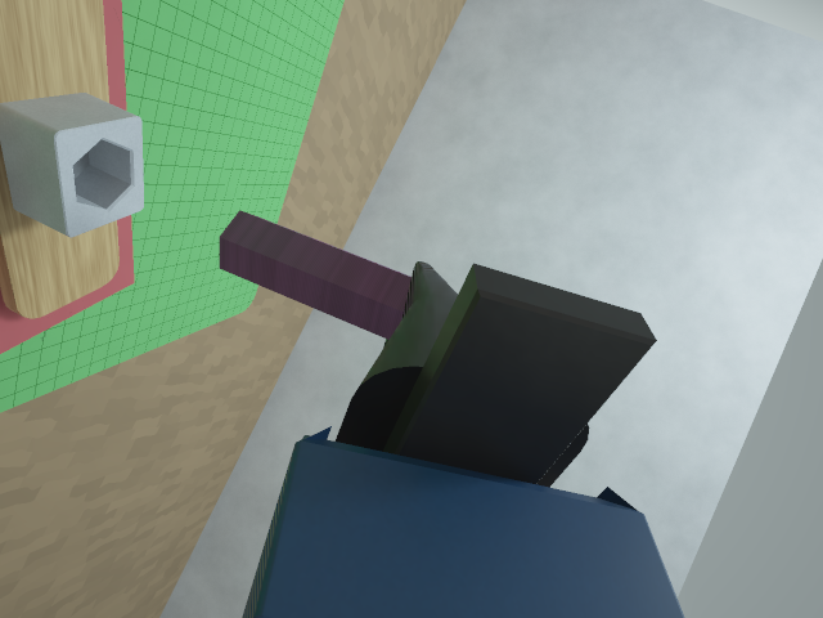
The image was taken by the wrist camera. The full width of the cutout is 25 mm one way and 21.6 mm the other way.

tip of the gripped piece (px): (239, 241)
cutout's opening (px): (106, 176)
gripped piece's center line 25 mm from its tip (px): (307, 269)
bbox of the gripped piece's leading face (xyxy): [219, 210, 257, 270]
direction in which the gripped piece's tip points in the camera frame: [-0.91, -0.37, 0.18]
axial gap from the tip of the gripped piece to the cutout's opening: 52.2 mm
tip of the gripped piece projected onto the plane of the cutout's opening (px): (105, 177)
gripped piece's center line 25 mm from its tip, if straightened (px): (307, 274)
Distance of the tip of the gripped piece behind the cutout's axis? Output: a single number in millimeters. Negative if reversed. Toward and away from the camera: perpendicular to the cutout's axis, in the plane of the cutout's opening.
0.2
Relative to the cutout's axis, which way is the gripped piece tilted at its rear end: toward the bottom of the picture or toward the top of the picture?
up
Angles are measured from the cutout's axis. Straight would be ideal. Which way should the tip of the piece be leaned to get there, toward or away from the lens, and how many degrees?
Toward the lens, 3°
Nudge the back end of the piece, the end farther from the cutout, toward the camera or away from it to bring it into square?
Away from it
